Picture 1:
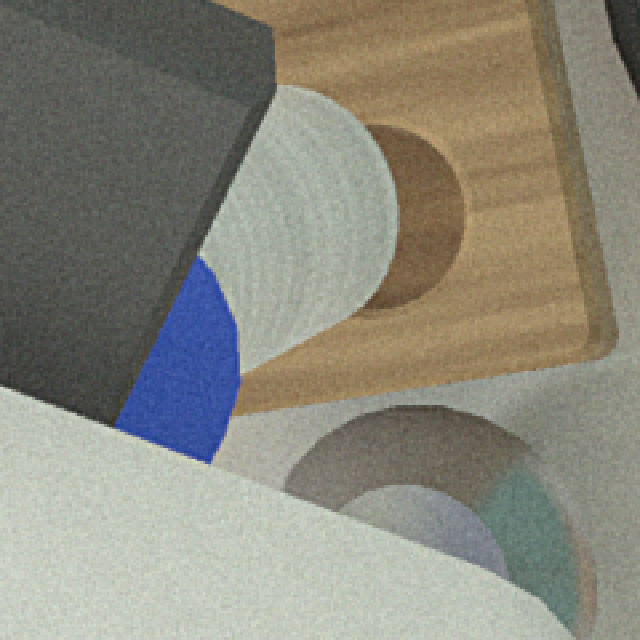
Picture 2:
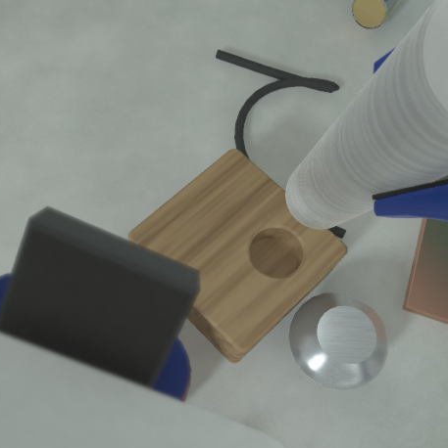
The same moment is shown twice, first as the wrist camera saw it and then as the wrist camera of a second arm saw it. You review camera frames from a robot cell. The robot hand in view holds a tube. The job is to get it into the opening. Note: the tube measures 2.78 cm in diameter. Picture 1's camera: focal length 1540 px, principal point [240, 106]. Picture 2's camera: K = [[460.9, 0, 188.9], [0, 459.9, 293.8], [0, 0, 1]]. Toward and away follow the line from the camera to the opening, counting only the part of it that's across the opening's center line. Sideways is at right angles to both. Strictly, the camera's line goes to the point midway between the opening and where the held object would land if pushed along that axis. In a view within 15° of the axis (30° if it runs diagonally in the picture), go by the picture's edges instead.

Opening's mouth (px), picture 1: [370, 215]
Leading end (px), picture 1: [282, 208]
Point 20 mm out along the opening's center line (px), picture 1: [338, 204]
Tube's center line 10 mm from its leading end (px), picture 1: [239, 224]
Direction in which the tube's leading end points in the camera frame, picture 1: [0.48, -0.11, 0.87]
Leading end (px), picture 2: [320, 194]
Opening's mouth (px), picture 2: [276, 250]
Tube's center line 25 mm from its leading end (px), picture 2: [340, 178]
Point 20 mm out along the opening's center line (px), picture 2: [285, 234]
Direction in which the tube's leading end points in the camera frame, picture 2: [0.01, -0.01, 1.00]
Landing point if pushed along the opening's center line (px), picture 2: [286, 253]
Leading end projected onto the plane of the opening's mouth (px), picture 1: [393, 242]
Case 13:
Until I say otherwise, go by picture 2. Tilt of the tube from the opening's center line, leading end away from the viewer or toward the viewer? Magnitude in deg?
17 degrees away
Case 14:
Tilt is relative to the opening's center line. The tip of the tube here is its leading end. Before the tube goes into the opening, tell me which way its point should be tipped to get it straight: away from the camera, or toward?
Toward
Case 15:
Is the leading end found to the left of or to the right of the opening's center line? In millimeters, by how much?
5.1 mm right
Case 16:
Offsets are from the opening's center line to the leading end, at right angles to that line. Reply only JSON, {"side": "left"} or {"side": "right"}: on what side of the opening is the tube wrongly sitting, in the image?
{"side": "right"}
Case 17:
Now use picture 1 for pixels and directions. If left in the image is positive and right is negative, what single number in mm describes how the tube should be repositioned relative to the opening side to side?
+3.4 mm
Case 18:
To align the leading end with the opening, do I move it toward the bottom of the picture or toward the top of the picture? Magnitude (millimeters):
4.0 mm up
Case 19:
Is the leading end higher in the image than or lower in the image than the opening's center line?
Lower
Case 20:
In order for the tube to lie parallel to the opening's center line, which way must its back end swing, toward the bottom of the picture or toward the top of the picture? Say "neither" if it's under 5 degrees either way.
Up
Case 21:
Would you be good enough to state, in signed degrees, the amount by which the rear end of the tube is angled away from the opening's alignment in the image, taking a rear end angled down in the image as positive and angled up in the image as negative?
+14°
